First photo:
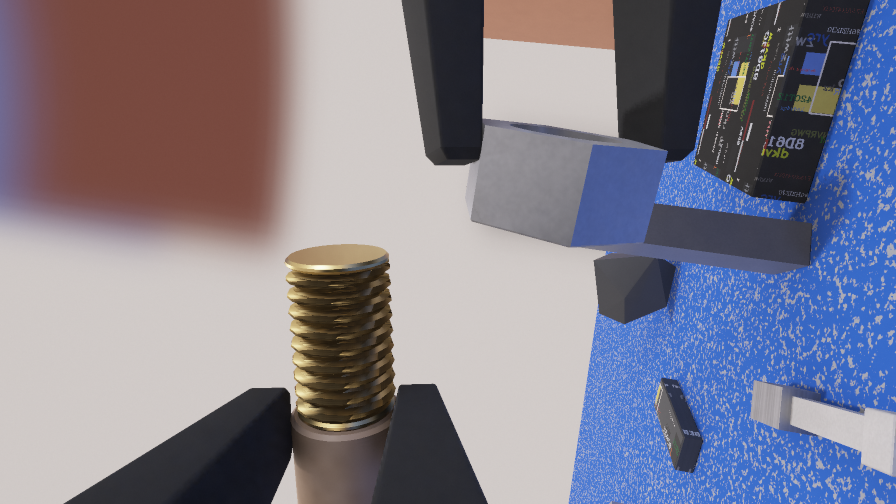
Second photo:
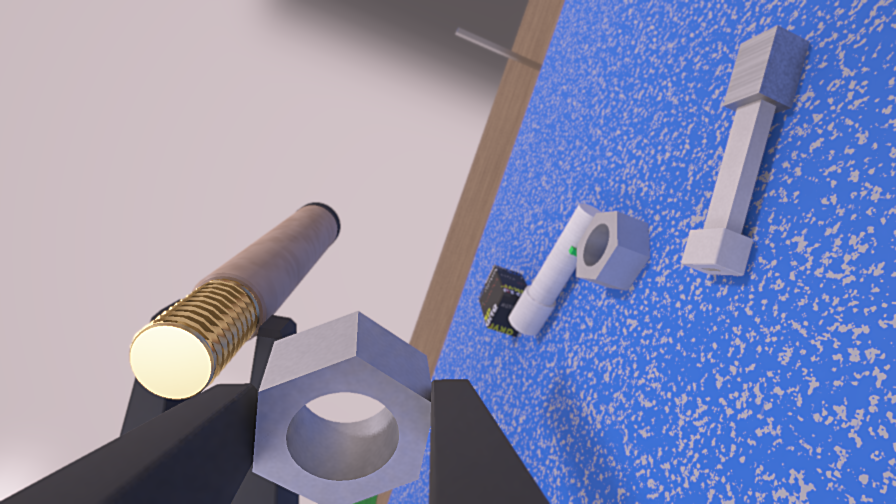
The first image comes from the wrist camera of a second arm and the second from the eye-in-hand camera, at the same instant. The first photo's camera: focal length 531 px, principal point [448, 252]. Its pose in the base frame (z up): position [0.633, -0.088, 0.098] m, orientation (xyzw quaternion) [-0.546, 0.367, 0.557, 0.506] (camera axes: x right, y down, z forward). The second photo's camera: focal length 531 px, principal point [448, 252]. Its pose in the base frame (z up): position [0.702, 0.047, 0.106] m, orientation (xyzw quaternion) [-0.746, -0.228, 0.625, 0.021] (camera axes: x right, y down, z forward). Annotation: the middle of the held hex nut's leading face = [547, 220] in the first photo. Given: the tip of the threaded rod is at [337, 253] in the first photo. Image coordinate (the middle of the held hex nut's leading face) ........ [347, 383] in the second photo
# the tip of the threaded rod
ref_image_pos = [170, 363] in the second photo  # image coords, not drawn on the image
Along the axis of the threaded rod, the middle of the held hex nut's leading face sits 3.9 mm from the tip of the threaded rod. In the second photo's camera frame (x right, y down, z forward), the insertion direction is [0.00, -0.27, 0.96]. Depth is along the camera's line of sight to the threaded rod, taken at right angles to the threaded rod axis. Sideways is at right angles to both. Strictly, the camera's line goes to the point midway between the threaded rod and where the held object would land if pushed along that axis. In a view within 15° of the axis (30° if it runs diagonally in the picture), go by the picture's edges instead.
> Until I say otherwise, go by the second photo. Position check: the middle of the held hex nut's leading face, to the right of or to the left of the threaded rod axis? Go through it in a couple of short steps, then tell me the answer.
Leading end at [347, 383], threaded rod at [170, 363]
Gap along the axis ≈ 3.9 mm
Pushed straight on, it lands at [351, 372]
Its miss has a component of 153.7 px to the right
Scale that way ≈ 5.59 px/mm
Offset = 153.7 / 5.59 = 27.5 mm
So: right

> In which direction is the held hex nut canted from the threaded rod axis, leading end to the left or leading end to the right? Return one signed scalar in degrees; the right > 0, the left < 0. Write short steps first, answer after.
Leading end at [347, 383]
10 mm back along its center line: [344, 422]
If it were straight, that would be at [335, 416]
The difference has a component of 10.9 px to the right
At about 6.27 px/mm, that's 10.9 / 6.27 = 1.7 mm
Its back end leans asin(1.7 / 10) = 10° that way, so its leading end points to the left
So: -10

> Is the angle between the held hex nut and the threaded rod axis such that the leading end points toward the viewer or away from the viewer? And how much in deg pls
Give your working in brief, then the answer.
Leading end at [347, 383]
10 mm back along its center line: [344, 422]
If it were straight, that would be at [335, 416]
The difference has a component of 1.0 px away from the viewer
At about 5.68 px/mm, that's 1.0 / 5.68 = 0.2 mm
Its back end leans asin(0.2 / 10) = 1° that way, so its leading end points toward the viewer
So: toward, 1°
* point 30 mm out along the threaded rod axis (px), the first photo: [324, 42]
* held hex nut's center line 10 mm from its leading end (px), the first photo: [560, 157]
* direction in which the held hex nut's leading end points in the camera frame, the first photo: [-0.14, 0.94, 0.30]
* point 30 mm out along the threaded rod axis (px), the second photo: [51, 475]
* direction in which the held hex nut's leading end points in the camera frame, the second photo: [-0.13, -0.38, 0.92]
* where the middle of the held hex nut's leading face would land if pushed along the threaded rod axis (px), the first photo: [546, 244]

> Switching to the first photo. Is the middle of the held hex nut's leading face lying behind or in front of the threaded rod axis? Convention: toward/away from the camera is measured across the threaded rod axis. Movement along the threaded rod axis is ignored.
behind

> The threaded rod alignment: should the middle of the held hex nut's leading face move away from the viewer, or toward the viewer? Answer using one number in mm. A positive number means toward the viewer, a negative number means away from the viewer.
4.7
